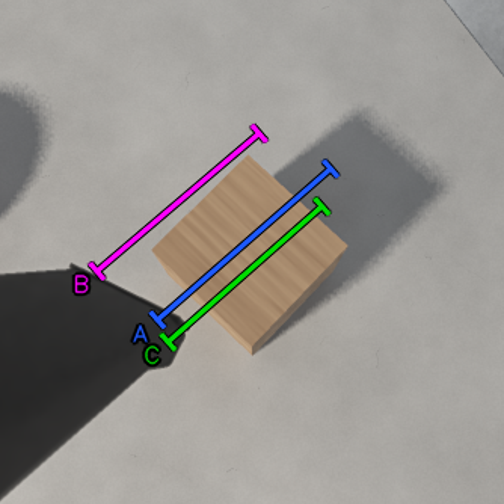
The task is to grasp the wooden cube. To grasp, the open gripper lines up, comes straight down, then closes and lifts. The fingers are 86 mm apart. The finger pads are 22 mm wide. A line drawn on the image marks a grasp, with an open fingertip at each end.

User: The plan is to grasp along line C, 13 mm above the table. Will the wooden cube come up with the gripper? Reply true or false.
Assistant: true
